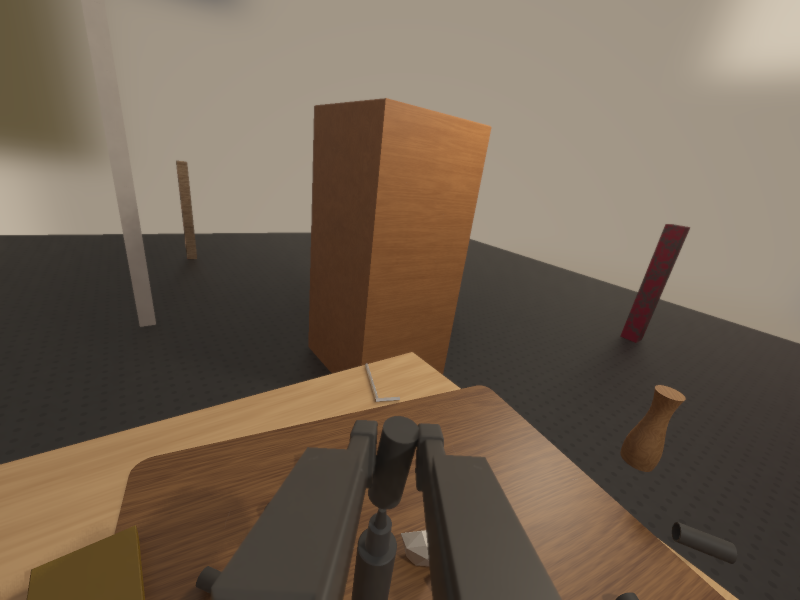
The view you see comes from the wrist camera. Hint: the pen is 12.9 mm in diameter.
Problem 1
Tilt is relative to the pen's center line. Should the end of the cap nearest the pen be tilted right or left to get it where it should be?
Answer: right
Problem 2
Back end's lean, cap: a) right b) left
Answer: a
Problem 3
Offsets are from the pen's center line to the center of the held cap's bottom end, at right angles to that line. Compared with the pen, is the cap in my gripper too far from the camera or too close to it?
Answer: It's too far from the camera.
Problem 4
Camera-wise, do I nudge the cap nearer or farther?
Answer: nearer
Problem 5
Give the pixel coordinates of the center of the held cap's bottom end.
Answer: (384, 494)
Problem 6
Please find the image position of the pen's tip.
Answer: (382, 508)
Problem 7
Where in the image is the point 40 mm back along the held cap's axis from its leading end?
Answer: (401, 430)
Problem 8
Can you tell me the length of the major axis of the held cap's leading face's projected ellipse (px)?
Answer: 34 px
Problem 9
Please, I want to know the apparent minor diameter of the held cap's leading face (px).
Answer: 30 px
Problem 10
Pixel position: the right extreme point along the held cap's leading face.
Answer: (401, 497)
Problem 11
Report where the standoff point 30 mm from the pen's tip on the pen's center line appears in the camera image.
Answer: (389, 463)
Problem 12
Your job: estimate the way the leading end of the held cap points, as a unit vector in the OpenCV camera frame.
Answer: [-0.20, 0.90, 0.38]
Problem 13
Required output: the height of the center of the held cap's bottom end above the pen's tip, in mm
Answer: 9 mm
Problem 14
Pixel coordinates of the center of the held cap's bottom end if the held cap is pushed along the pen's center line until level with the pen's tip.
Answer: (382, 507)
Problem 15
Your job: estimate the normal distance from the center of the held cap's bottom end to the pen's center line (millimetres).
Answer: 1 mm
